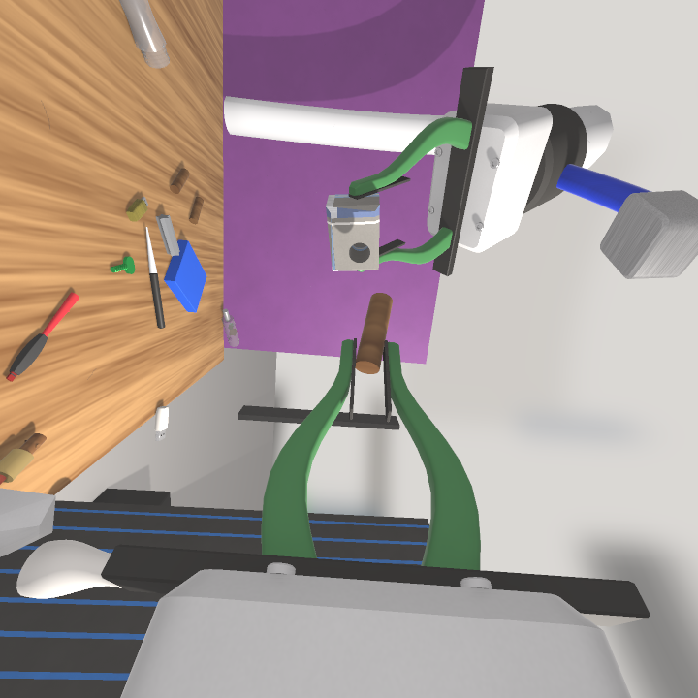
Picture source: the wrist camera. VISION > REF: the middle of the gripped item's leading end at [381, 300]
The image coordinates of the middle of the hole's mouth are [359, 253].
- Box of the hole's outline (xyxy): [348, 242, 370, 262]
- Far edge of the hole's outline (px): [359, 262]
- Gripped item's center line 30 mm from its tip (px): [369, 357]
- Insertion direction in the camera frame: [0.05, -0.70, 0.71]
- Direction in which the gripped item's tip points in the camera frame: [0.22, -0.83, 0.52]
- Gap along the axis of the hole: 23.9 mm
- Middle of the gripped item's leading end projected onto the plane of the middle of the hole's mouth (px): [380, 272]
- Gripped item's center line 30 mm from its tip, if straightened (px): [383, 347]

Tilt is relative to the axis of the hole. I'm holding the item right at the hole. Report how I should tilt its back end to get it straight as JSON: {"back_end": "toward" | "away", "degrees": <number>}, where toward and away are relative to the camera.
{"back_end": "toward", "degrees": 13}

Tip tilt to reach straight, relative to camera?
13° away from the camera.

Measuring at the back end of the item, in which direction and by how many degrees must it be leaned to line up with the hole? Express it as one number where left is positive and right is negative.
-10°

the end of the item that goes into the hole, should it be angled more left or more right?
left

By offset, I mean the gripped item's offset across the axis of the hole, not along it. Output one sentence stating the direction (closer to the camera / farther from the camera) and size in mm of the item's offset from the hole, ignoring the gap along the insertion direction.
The item is 10.5 mm farther from the camera.

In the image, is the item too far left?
No

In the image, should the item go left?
Yes
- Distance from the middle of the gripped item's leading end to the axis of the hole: 14.6 mm
